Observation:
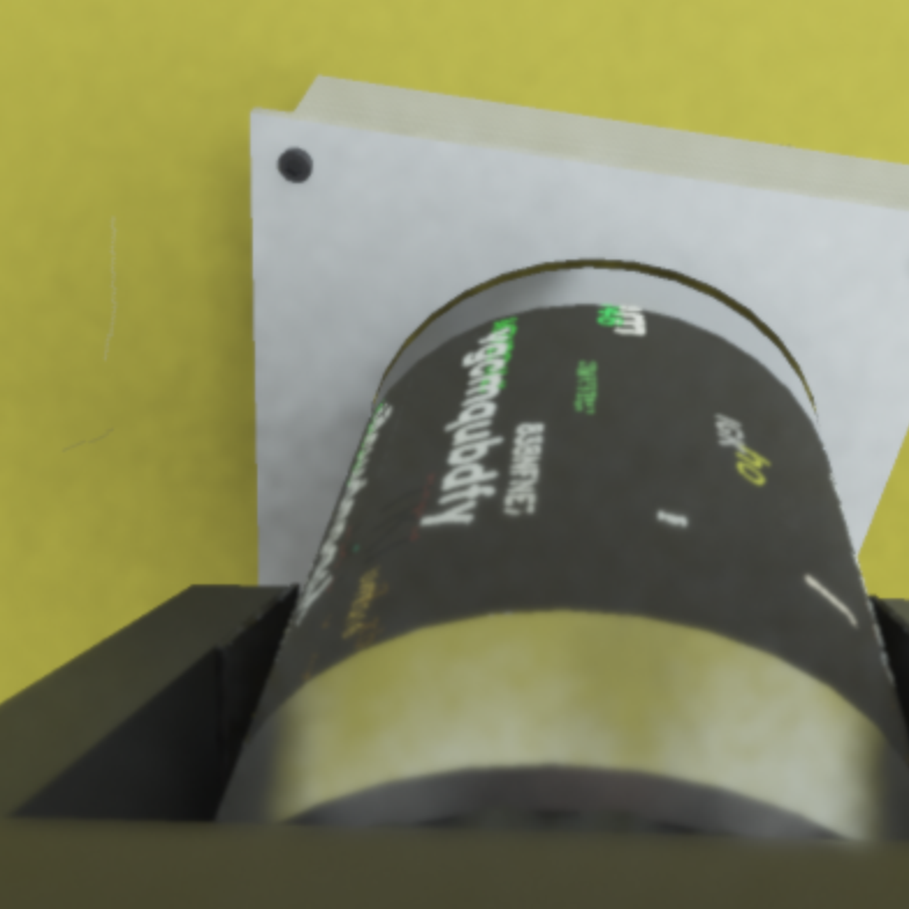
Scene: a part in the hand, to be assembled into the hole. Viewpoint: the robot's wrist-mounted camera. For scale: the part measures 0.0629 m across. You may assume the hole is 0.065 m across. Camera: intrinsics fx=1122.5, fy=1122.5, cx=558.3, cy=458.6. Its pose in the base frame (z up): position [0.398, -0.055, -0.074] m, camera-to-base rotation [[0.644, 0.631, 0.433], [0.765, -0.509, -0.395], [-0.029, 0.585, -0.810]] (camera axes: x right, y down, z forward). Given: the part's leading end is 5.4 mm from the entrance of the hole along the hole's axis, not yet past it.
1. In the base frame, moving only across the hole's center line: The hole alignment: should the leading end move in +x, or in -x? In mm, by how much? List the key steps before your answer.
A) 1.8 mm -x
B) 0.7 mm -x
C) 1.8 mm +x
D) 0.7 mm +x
Move right ≈ 0.1 mm, along [0.64, 0.77, 0.00]
Move away from the camera ≈ 2.3 mm, along [0.77, -0.64, 0.00]
x: 0.1 × 0.64 + 2.3 × 0.77 = 1.8 mm
So: C

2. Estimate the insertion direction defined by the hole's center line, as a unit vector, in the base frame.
[0.00, 0.00, -1.00]

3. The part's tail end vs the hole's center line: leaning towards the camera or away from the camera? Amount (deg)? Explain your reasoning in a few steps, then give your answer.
If it were straight, the part would be seen about 37° from end-on
It's seen about 33° from end-on
Its tail end leans 37 - 33 = 4° towards the camera, so its leading end points away from the camera
So: towards, 4°

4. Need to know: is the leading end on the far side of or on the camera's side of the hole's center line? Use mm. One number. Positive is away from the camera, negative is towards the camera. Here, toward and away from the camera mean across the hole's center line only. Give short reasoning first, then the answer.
Leading end at (591, 473), hole at (592, 464)
Gap along the axis ≈ 5.4 mm
Pushed straight in, it lands at (592, 451)
Its miss has a component of 13.0 px towards the camera
Scale that way ≈ 5.64 px/mm
Offset = 13.0 / 5.64 = 2.3 mm
So: -2.3

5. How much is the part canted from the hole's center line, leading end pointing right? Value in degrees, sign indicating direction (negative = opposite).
1

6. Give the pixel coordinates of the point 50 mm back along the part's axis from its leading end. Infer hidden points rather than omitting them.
(579, 741)

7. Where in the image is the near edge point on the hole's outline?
(594, 258)

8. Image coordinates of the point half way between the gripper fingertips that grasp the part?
(580, 678)

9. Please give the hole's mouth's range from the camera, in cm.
16.2 cm

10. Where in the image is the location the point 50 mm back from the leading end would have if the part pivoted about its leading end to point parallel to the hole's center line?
(589, 761)

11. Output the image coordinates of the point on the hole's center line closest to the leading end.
(592, 486)
